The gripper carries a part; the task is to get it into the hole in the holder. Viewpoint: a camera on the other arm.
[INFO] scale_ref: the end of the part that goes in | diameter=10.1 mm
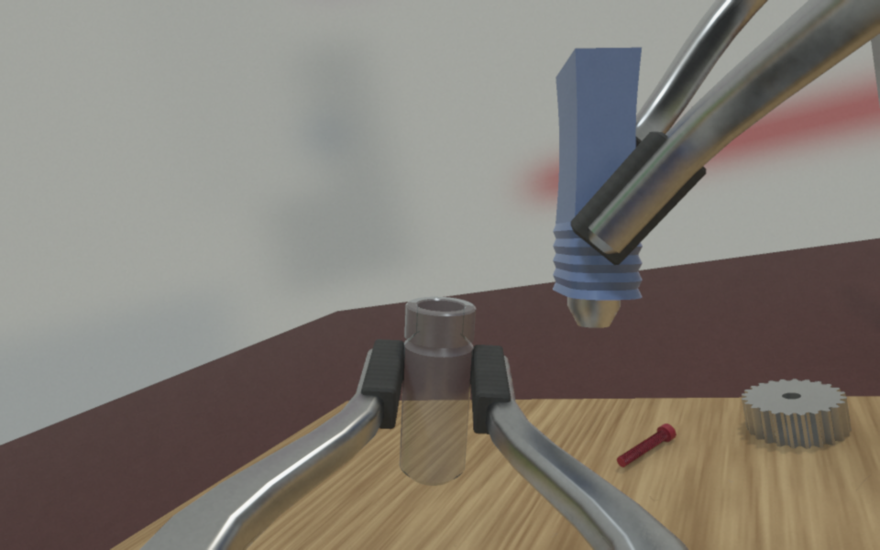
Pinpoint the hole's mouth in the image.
[441, 304]

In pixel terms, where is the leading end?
[593, 325]

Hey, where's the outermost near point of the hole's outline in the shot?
[437, 310]

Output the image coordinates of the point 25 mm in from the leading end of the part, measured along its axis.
[594, 198]

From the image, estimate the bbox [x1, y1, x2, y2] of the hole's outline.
[417, 298, 464, 311]

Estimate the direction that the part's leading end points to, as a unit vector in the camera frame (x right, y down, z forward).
[0.01, 1.00, 0.07]

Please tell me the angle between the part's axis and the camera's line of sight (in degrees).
81

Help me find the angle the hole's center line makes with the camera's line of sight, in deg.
75

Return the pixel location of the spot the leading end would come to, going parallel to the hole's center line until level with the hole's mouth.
[592, 330]

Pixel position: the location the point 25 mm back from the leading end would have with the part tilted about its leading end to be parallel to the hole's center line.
[608, 198]

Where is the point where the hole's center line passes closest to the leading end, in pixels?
[441, 300]

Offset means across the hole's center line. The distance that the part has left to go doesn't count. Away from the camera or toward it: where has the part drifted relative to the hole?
Toward it

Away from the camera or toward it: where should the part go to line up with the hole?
Away from it

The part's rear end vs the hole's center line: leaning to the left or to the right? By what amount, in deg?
5° left

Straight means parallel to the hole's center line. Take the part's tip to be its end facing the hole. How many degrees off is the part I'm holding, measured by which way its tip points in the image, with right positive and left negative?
5°

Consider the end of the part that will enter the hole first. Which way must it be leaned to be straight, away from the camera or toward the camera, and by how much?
Away from the camera, 7°

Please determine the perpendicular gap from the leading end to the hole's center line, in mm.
33.3
